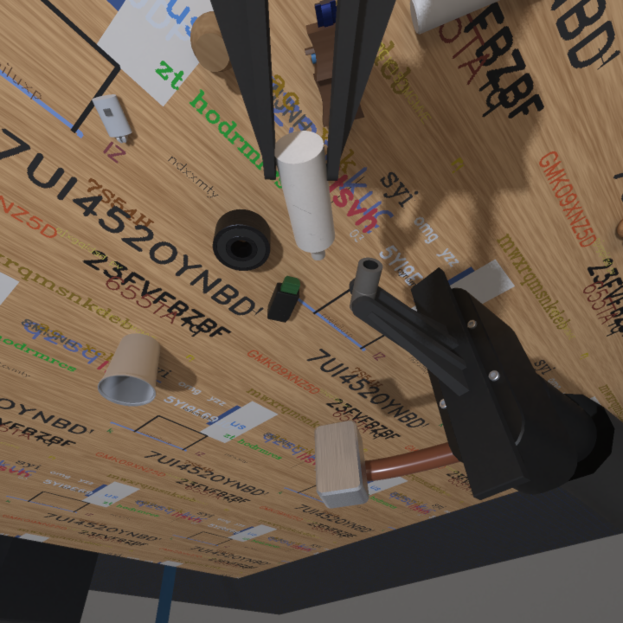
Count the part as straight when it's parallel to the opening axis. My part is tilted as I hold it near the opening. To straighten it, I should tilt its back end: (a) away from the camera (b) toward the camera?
a
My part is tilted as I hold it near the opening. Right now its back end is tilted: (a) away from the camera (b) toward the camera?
b
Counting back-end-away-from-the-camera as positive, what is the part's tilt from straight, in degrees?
-17.2 degrees
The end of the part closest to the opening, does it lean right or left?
It leans right.
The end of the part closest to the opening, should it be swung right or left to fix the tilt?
It should be swung left.
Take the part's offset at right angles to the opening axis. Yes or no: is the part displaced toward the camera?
Yes
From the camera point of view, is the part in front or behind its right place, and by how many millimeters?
In front, 5.5 mm
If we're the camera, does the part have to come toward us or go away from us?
away from us
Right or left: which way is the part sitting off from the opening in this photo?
left
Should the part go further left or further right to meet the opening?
right
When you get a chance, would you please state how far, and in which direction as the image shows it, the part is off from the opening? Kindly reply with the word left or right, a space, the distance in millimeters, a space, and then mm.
left 21.1 mm
